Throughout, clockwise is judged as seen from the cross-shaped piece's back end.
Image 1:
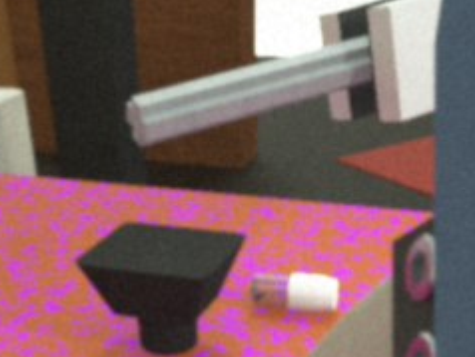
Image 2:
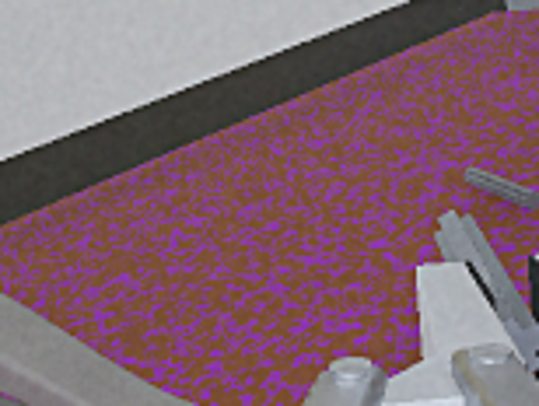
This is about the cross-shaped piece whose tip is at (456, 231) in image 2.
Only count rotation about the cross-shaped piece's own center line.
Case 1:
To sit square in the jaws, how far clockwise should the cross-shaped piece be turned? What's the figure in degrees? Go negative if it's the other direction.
+26.7

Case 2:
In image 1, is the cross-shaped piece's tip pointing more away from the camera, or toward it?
toward

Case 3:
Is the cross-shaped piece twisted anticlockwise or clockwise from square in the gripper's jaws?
anticlockwise
